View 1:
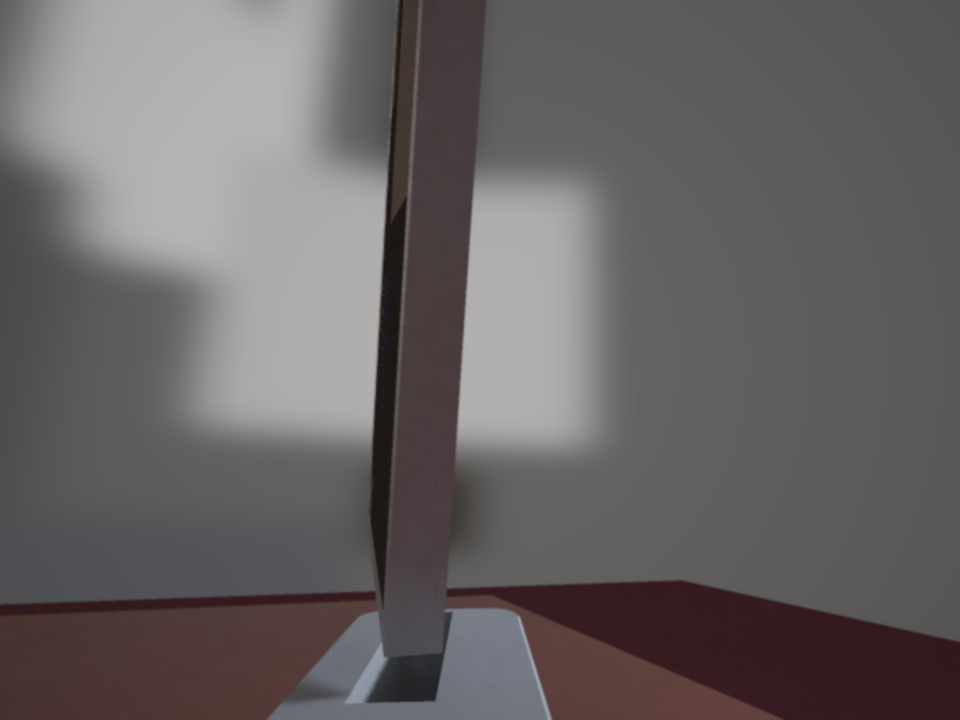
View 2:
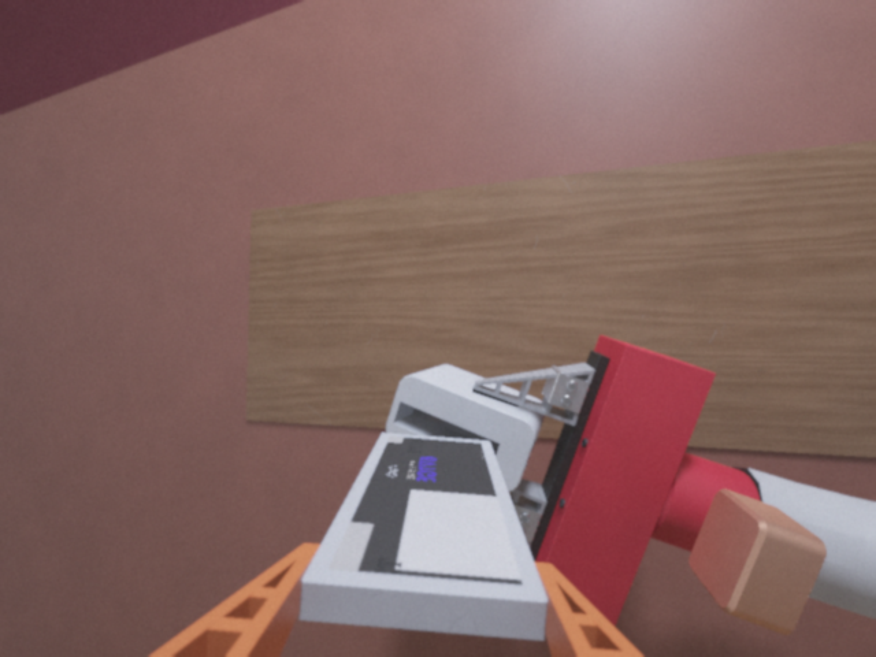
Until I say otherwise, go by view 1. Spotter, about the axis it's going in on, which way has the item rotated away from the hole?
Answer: Counterclockwise
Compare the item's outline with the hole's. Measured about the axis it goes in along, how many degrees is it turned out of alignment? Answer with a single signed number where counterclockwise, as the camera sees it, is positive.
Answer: +14.3 degrees
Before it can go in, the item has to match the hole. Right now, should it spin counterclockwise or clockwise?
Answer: clockwise
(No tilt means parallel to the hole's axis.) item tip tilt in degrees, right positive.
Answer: -2.8
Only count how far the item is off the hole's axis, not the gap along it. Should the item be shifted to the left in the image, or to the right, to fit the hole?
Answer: It should be shifted to the right.
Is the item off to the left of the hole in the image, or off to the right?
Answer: It's off to the left.
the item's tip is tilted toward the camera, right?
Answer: no
